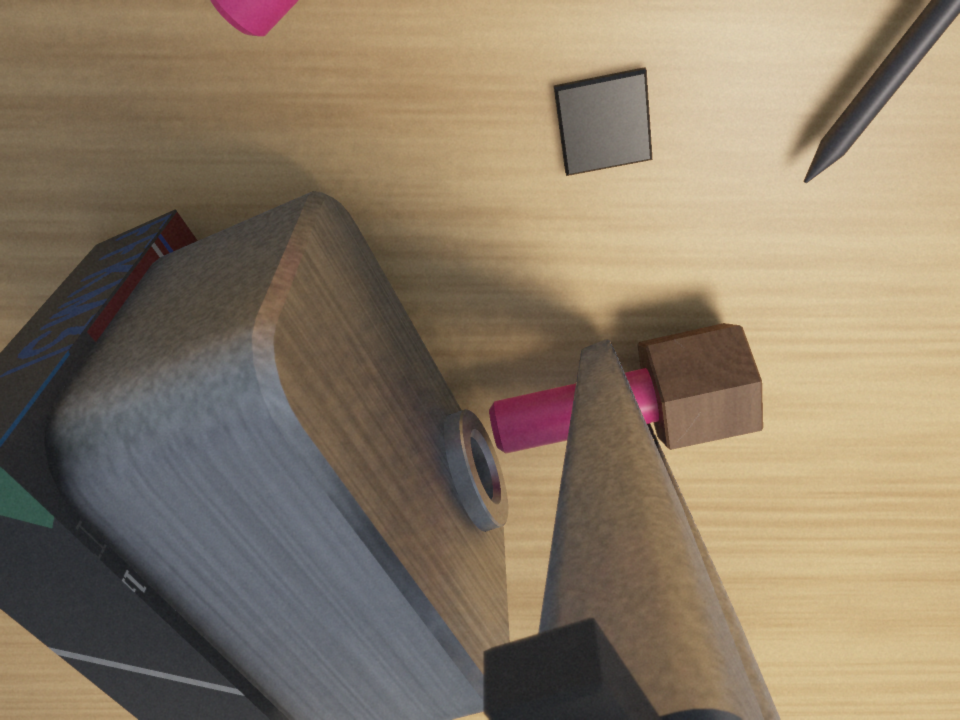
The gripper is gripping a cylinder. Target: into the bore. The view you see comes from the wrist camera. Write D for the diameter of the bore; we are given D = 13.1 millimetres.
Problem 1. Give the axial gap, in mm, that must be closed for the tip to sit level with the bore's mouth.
2 mm
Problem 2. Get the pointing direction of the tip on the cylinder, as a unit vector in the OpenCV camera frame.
[-0.97, 0.22, 0.08]
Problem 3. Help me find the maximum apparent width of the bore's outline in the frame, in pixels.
66 px
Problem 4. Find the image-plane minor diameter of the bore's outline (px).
17 px
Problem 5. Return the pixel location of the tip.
(493,428)
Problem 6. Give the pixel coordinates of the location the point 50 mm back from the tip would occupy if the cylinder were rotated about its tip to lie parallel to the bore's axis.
(730,348)
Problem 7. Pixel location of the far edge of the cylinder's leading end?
(494,428)
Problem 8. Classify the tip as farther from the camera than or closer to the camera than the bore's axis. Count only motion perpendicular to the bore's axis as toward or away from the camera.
farther
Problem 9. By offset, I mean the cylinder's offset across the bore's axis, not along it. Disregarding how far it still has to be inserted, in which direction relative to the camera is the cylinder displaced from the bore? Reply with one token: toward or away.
away
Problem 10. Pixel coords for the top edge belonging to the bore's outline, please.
(475,435)
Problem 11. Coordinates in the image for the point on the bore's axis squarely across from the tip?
(495,463)
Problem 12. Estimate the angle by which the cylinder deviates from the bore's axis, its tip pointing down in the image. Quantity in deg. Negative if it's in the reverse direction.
-6.3
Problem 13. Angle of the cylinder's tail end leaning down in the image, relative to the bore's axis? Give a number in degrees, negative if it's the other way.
6.3
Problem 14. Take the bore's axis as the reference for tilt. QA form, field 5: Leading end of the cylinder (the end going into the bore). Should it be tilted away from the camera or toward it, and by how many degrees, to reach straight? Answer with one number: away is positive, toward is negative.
8.6°
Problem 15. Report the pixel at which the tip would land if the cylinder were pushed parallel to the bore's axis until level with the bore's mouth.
(484,431)
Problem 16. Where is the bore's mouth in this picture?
(486,466)
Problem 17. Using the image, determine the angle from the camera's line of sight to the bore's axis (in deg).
75.5°
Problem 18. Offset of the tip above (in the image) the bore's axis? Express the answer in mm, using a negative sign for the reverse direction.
7
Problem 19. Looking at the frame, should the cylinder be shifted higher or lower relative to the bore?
Lower
